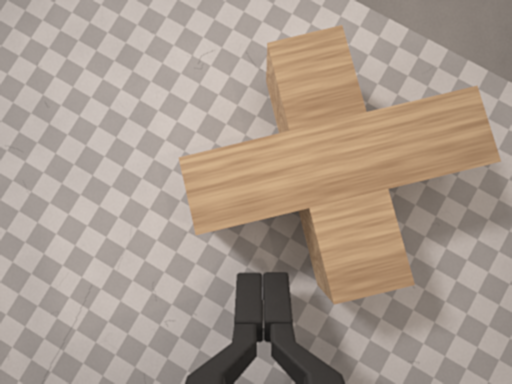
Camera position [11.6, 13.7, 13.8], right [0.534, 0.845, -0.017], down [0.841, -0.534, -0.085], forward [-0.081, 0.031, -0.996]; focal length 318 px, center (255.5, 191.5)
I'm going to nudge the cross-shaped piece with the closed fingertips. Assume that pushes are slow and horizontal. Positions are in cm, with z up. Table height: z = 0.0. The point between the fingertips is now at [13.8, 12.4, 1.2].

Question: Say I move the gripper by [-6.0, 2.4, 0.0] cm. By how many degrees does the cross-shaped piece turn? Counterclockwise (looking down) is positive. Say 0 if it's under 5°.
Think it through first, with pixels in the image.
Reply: The push goes from [262, 283] to [233, 125].
In the image, it goes mostly up.
The center of mass is at [328, 167].
The push's line passes left of the center of mass.
Pushing up, left of the center of mass, turns it clockwise.
Answer: -29
